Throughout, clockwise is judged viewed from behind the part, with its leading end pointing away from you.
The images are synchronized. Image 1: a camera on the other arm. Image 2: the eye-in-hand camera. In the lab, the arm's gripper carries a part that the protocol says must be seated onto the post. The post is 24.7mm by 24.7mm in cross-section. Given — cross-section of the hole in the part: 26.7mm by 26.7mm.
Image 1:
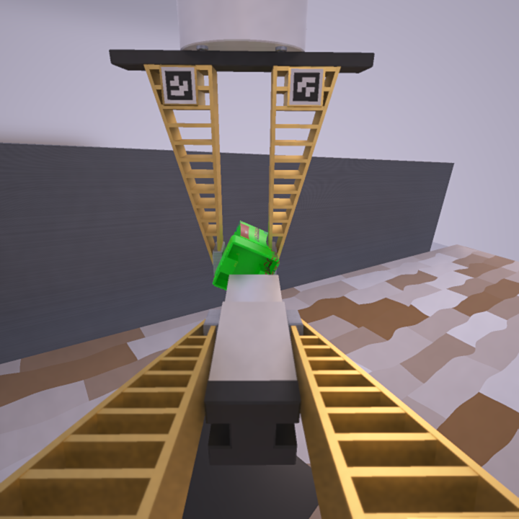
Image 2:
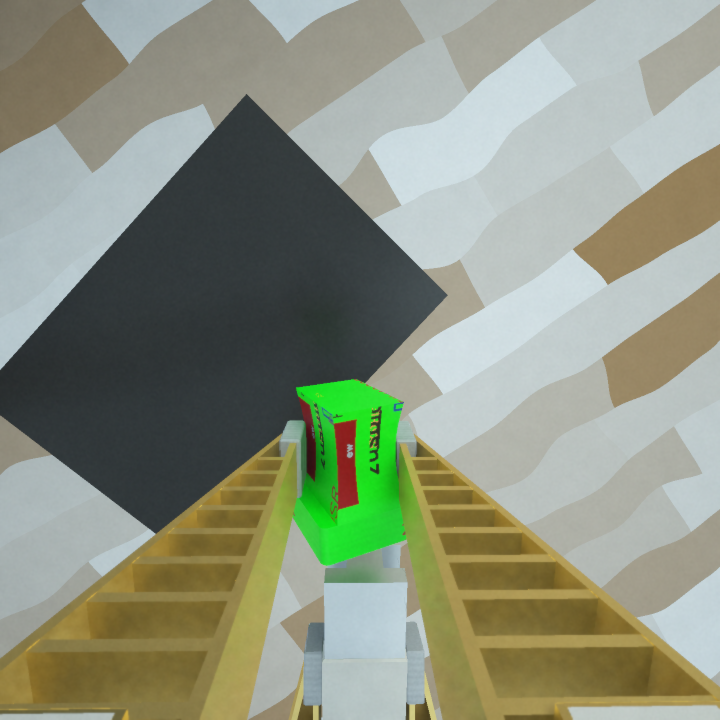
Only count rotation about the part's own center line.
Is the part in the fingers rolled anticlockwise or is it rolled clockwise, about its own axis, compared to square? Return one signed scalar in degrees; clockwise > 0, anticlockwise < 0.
-25
